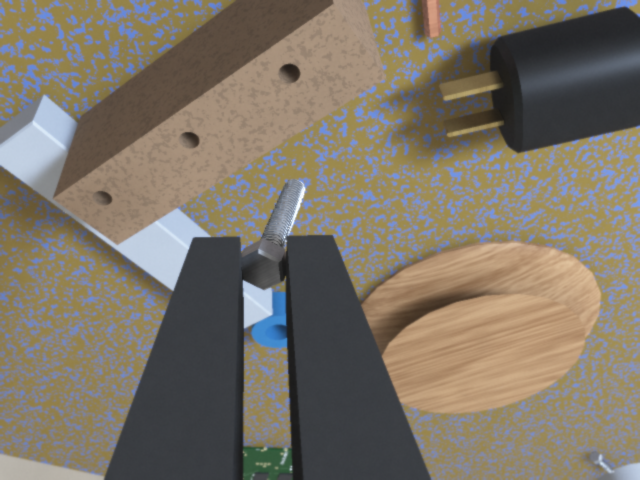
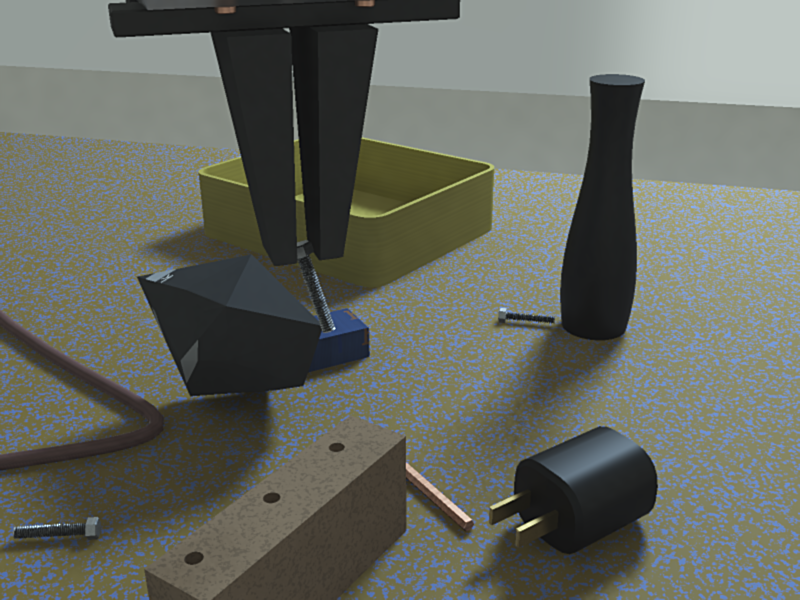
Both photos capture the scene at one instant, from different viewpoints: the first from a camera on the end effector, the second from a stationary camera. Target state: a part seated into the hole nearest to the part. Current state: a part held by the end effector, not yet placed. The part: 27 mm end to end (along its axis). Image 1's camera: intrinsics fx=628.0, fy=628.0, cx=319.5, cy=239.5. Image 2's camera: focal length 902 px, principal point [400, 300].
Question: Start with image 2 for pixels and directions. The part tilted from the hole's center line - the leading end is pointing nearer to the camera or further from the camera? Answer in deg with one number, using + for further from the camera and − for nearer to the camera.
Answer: -9.9

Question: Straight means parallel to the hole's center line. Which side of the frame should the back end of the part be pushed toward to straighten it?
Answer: Right

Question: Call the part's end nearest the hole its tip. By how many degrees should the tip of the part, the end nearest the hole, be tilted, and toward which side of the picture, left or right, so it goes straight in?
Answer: 16.1° to the left
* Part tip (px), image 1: [294, 188]
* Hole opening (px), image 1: [289, 73]
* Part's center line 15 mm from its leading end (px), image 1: [277, 230]
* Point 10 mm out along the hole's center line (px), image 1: [291, 98]
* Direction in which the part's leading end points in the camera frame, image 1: [0.15, -0.51, 0.85]
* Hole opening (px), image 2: [336, 447]
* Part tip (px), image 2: [329, 330]
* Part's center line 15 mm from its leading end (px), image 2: [312, 282]
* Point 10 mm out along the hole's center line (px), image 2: [335, 419]
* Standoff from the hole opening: 40.1 mm
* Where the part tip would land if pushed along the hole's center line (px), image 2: [334, 447]
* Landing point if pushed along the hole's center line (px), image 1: [286, 72]

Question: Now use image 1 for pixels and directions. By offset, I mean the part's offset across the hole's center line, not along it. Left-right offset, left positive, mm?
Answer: 0.7 mm

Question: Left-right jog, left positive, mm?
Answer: -0.7 mm

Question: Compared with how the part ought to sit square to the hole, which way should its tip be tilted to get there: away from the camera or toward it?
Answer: Toward it

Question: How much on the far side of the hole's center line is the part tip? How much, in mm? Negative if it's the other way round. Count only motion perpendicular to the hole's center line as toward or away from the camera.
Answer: -0.5
